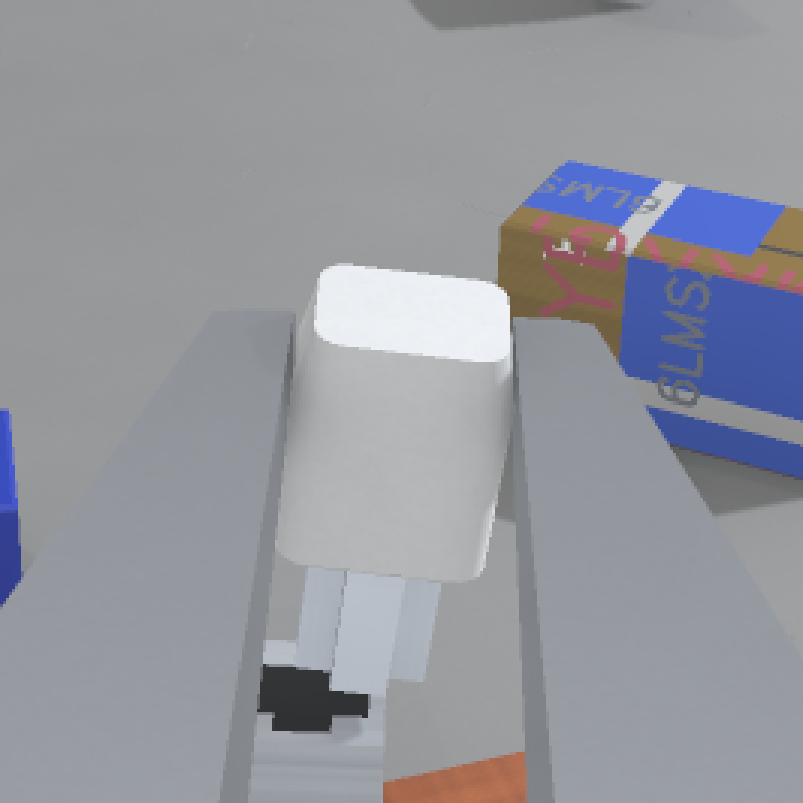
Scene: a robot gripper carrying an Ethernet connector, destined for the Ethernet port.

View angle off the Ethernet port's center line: 51 degrees
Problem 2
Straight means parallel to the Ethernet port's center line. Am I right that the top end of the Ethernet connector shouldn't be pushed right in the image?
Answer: Yes
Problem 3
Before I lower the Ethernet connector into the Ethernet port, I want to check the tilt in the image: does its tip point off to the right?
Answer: No
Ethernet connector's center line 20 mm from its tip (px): (386, 481)
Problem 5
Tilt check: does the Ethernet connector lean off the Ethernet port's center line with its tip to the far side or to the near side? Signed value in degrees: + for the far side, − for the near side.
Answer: 8
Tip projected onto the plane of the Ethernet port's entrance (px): (358, 692)
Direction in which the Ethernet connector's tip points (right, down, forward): [-0.11, 0.85, 0.52]
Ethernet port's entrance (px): (304, 690)
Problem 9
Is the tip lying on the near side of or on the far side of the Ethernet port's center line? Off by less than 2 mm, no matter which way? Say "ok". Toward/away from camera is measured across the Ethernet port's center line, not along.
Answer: ok
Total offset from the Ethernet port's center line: 5.0 mm
